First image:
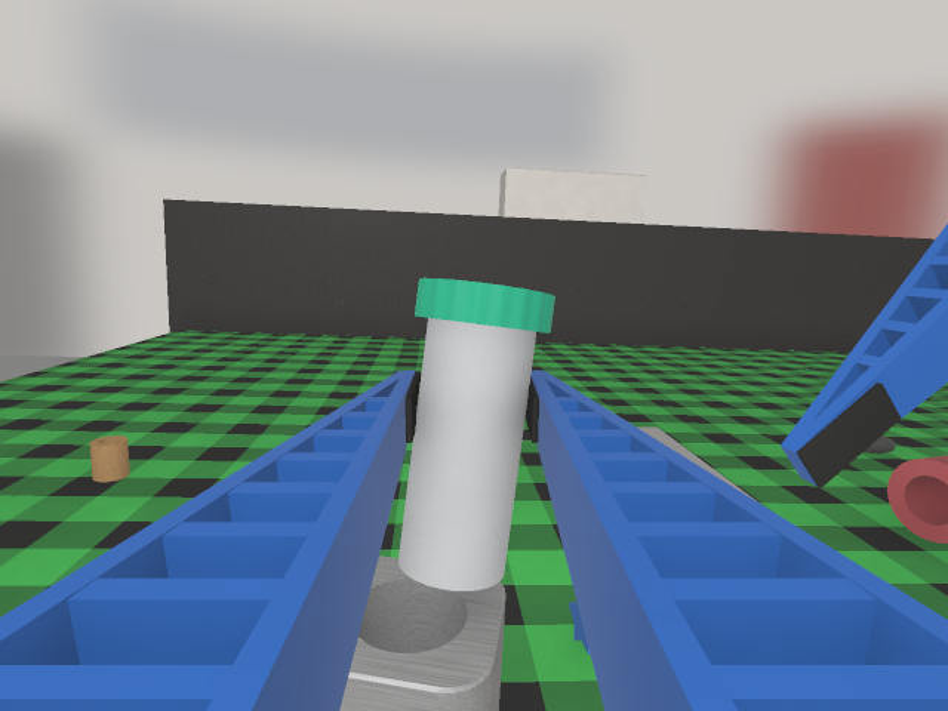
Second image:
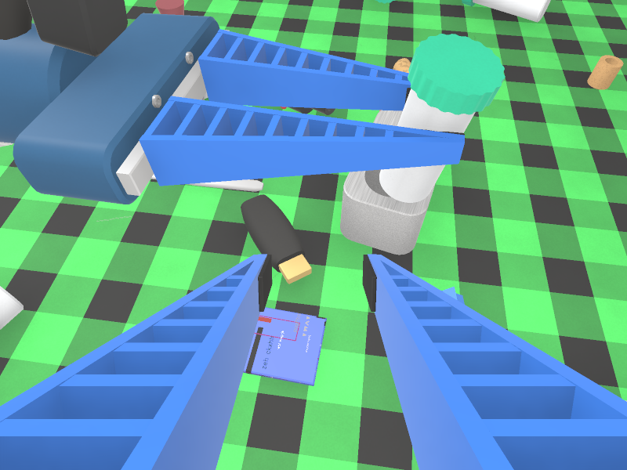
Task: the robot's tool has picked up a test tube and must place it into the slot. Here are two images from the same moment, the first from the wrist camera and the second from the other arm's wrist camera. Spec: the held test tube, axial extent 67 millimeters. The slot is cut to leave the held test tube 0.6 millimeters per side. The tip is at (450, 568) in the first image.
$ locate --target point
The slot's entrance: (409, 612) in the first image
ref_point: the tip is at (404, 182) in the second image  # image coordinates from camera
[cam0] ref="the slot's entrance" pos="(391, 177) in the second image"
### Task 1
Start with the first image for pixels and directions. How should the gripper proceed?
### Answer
Tilt the test tube's back end 5 degrees to the left and 7 degrees toward the viewer, pivoting on its tip. Shift the test tube 9.3 mm to the left and 6.0 mm toward the viewer. Then push it straight in.
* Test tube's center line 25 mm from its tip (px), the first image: (464, 466)
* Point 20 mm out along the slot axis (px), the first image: (412, 531)
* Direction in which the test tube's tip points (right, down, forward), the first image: [-0.13, 0.99, 0.05]
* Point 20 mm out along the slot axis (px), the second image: (397, 147)
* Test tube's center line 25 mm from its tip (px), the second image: (421, 146)
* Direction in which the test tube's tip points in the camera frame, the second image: [-0.11, 0.50, 0.86]
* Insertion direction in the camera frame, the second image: [-0.01, 0.59, 0.81]
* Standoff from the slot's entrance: 7.4 mm
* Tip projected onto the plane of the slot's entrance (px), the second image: (402, 192)
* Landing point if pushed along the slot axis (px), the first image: (449, 596)
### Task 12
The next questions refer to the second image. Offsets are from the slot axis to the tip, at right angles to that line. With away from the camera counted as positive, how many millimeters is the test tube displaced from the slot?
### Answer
-8.5 mm
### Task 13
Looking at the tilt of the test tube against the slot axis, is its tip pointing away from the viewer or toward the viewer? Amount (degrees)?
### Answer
4 degrees away
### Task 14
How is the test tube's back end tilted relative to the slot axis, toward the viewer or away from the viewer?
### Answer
Toward
